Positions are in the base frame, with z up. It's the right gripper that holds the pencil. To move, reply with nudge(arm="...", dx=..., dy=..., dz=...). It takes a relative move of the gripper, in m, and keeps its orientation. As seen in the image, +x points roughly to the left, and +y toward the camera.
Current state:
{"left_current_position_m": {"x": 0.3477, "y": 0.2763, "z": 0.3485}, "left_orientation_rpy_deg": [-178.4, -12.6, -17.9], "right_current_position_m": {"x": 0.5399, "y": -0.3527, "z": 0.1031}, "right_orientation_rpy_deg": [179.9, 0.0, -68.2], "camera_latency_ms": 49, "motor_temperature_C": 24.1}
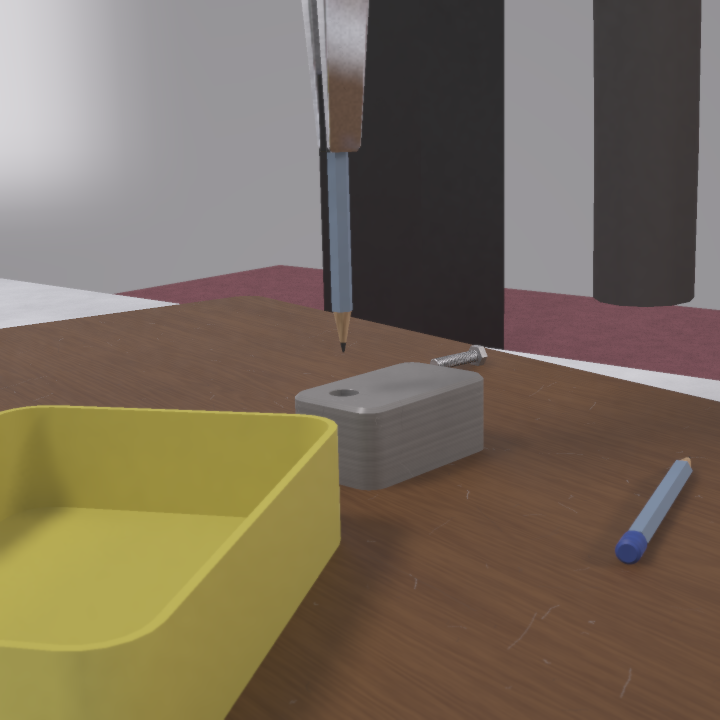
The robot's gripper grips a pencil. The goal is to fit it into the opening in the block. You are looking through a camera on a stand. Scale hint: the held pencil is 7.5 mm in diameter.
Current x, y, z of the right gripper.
{"x": 0.5399, "y": -0.3527, "z": 0.1031}
